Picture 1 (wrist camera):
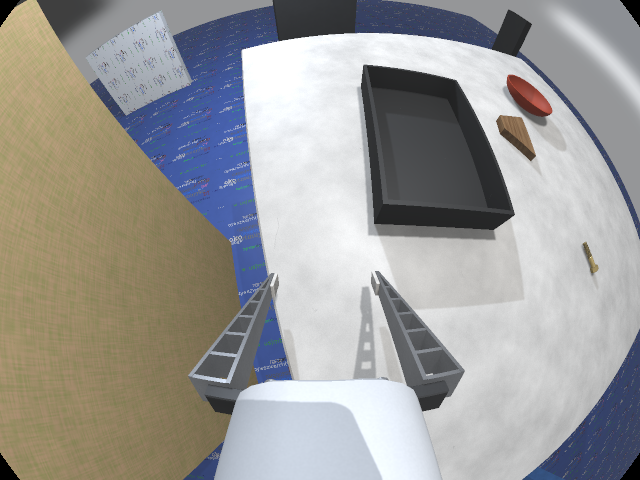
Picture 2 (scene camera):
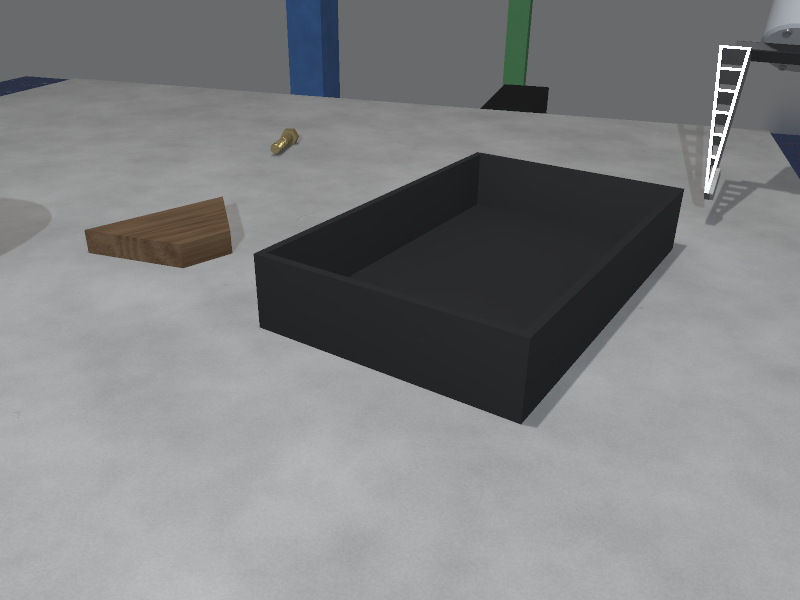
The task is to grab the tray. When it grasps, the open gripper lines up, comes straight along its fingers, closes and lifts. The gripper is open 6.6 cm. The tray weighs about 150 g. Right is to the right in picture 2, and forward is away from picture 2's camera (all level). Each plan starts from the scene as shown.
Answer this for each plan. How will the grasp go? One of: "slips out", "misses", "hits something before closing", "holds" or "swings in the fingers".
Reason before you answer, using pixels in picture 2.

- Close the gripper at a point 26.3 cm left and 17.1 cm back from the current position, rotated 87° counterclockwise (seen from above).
Open fingertips: (216, 392) and (335, 317)
Their height above the table: 1.8 cm
Way in: a finger hits the tray at (300, 263).
Answer: hits something before closing

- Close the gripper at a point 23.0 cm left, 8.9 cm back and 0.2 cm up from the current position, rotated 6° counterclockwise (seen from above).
Open fingertips: (315, 248) and (440, 272)
Their height above the table: 2.1 cm
Way in: clear.
The fingers overlap it by 2.3 cm from their tips.
Width at the pads: 0.4 cm
Once gripped, the pads press on it head-on.
Weight: about 150 g
Center of mass: (492, 264)
The pads can hold that.
Answer: holds

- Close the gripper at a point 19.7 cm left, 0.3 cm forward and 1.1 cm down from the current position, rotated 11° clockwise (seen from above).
Open fingertips: (393, 206) and (480, 232)
Their height above the table: 0.8 cm
Way in: clear.
The fingers overlap it by 3.8 cm from their tips.
Width at the pads: 0.5 cm
Once gripped, the pads press on it head-on.
Weight: about 150 g
Center of mass: (492, 264)
The pads can hold that.
Answer: holds

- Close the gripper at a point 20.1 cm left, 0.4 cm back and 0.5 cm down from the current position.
Open fingertips: (381, 204) and (481, 224)
Their height above the table: 1.3 cm
Way in: clear.
The fingers overlap it by 3.3 cm from their tips.
Width at the pads: 0.4 cm
Once gripped, the pads press on it head-on.
Weight: about 150 g
Center of mass: (492, 264)
The pads can hold that.
Answer: holds

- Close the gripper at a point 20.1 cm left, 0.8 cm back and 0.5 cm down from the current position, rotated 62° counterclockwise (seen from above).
Open fingertips: (381, 226) and (476, 206)
Their height above the table: 1.4 cm
Way in: a finger hits the tray at (461, 160).
Answer: hits something before closing
